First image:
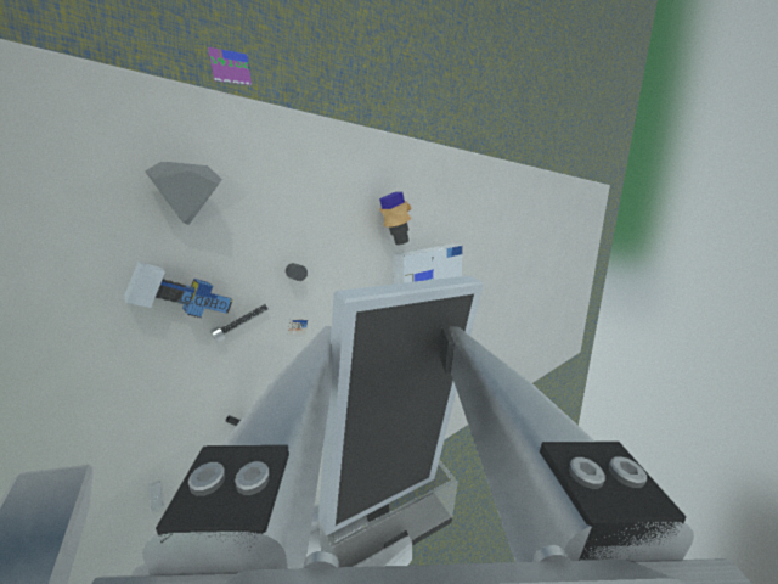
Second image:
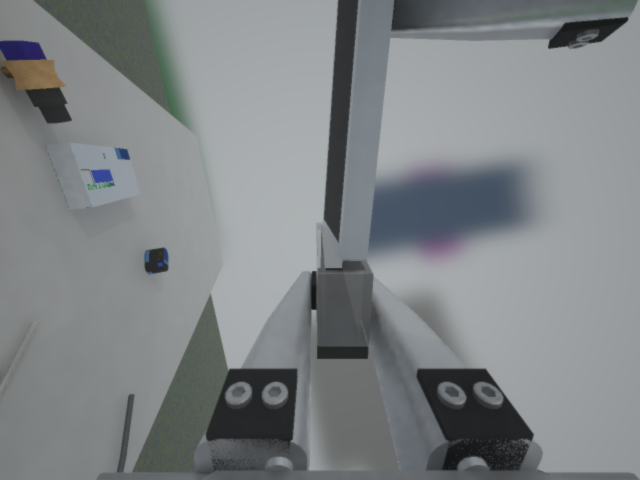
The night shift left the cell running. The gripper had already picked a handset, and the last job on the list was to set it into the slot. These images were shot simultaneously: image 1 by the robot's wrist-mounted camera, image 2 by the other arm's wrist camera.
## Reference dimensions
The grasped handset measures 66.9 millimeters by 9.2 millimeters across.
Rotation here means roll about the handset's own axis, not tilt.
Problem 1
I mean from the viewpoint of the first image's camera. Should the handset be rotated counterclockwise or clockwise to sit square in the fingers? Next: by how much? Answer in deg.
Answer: 29 degrees clockwise
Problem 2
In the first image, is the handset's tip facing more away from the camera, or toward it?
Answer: Away
